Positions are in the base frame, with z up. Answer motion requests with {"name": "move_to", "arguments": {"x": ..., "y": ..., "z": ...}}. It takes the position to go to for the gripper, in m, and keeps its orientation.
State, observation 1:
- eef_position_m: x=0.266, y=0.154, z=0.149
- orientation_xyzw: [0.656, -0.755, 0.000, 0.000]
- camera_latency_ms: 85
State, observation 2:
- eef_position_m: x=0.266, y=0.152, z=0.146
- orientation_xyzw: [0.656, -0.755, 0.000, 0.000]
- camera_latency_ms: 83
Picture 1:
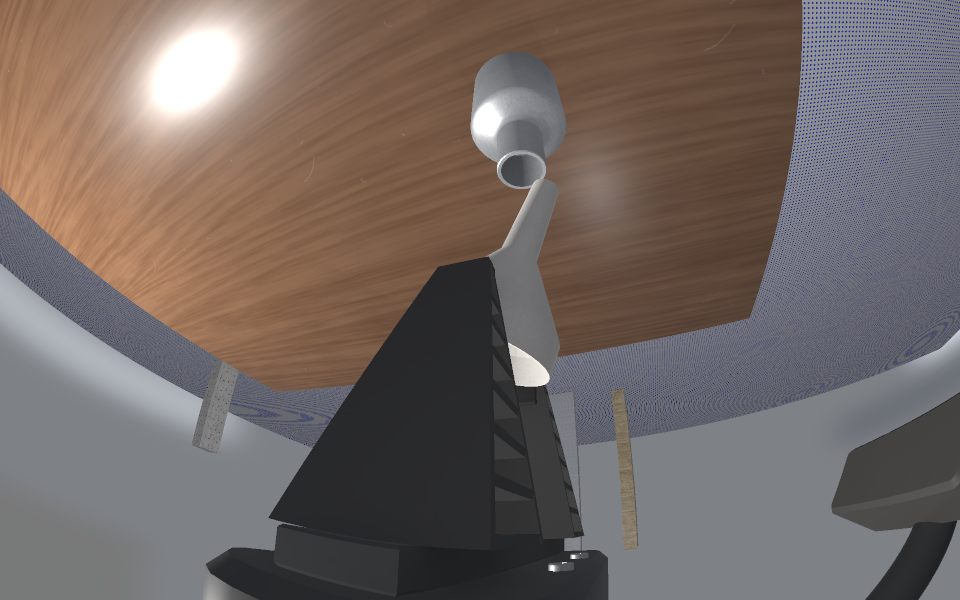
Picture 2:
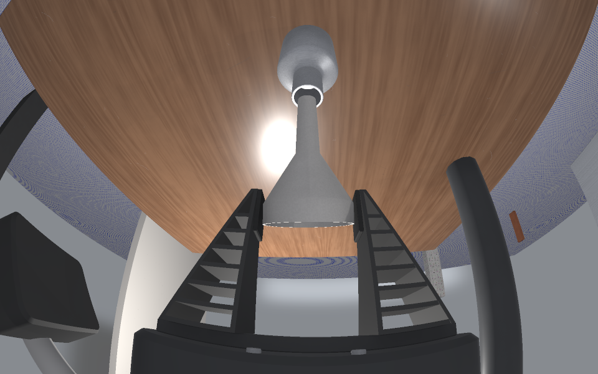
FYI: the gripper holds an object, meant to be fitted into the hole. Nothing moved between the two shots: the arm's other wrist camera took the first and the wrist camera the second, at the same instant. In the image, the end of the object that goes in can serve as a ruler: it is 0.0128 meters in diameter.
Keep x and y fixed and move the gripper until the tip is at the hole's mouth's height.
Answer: {"name": "move_to", "arguments": {"x": 0.266, "y": 0.152, "z": 0.131}}

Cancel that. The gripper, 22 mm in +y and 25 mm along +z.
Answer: {"name": "move_to", "arguments": {"x": 0.266, "y": 0.174, "z": 0.171}}

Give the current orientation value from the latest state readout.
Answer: [0.656, -0.755, 0.000, 0.000]
